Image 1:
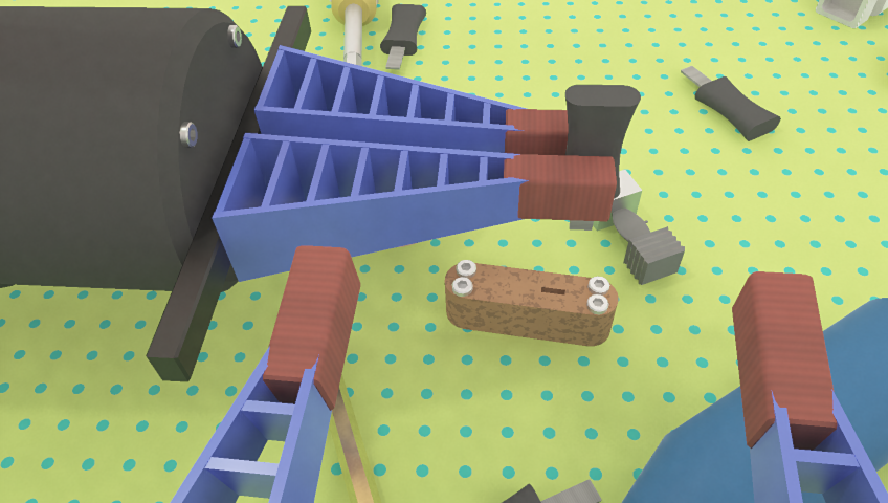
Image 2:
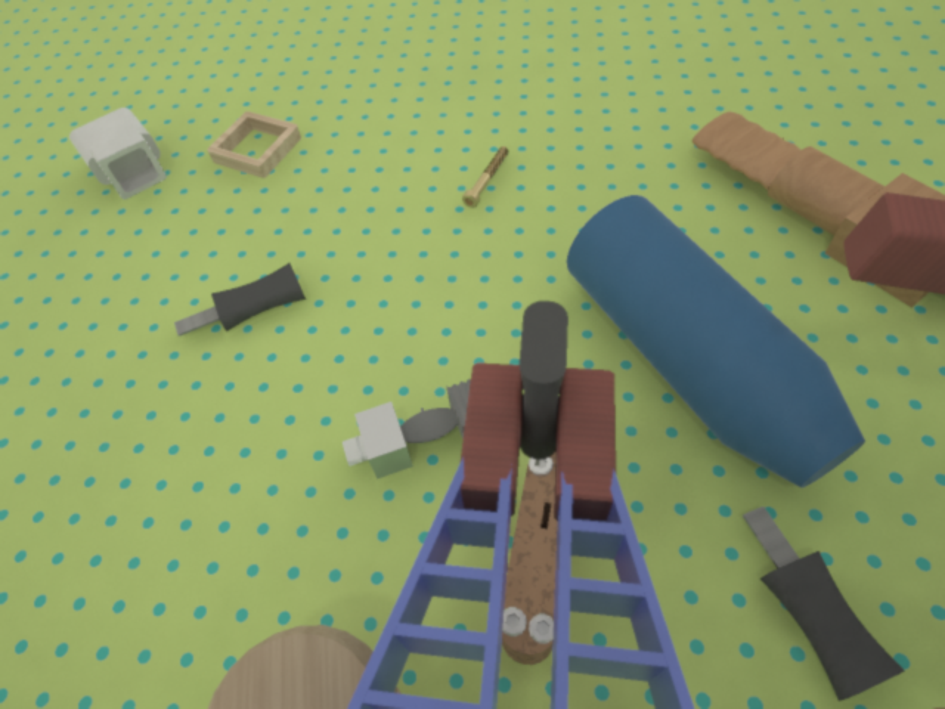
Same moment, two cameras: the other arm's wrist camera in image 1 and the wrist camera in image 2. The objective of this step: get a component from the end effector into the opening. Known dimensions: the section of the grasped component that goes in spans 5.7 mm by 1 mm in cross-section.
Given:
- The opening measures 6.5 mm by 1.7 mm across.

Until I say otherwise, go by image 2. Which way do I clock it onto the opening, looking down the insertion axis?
Clockwise

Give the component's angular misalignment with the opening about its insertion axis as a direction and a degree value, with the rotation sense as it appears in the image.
anticlockwise 6 deg

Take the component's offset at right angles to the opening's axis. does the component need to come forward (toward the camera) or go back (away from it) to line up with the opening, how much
forward, 4.8 mm

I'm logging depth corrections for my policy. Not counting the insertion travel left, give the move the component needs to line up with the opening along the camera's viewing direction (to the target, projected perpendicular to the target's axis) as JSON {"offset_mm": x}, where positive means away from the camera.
{"offset_mm": -4.8}
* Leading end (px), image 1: [580, 228]
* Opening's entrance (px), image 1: [553, 291]
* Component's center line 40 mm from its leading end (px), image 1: [601, 99]
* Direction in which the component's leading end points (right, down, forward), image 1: [0.04, 0.64, 0.77]
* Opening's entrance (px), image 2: [546, 515]
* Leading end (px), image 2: [537, 453]
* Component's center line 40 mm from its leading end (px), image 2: [543, 344]
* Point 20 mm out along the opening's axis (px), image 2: [549, 482]
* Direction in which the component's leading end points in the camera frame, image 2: [0.09, 0.55, 0.83]
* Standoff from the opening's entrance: 22.7 mm
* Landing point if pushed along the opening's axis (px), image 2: [535, 494]
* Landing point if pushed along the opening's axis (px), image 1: [571, 283]

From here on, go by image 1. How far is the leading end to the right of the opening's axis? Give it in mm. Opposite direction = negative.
+4.5
